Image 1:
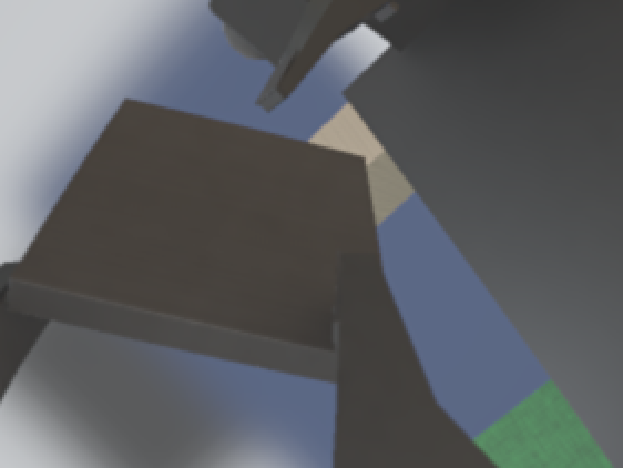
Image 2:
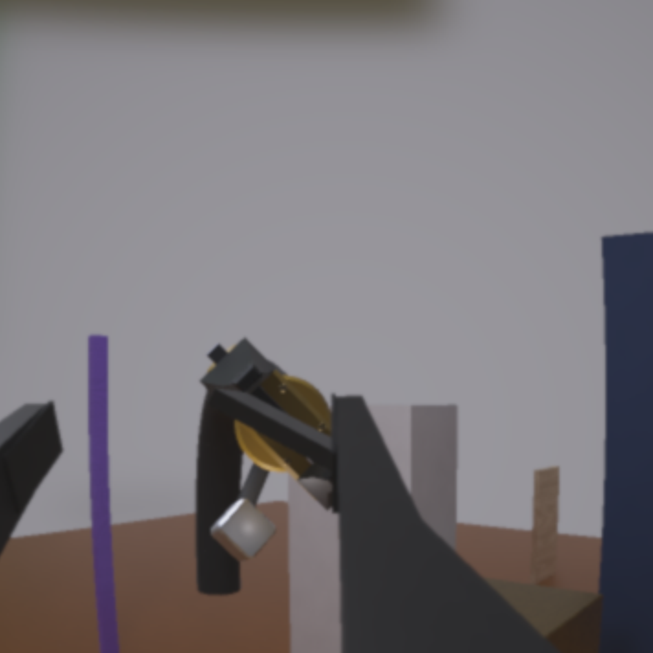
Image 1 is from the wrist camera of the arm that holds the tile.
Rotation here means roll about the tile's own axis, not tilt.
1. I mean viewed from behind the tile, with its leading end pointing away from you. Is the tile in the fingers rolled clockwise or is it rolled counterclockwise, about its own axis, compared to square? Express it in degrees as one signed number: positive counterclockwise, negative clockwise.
-18

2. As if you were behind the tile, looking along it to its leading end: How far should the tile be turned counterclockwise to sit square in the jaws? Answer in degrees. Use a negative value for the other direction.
18

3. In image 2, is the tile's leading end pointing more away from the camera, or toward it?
toward

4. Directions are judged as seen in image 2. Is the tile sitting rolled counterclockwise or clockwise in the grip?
counterclockwise
